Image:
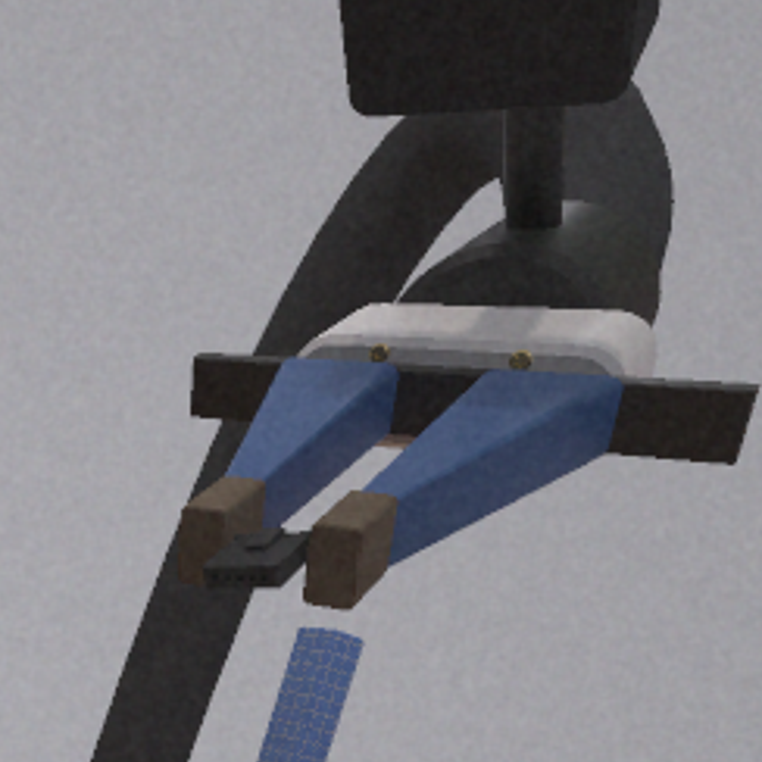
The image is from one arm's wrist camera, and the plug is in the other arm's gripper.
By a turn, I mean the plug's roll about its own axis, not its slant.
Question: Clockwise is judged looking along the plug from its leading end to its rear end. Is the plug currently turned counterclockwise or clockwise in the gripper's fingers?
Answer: counterclockwise

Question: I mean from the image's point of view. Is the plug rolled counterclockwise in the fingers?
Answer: yes

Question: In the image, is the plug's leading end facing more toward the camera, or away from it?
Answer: toward
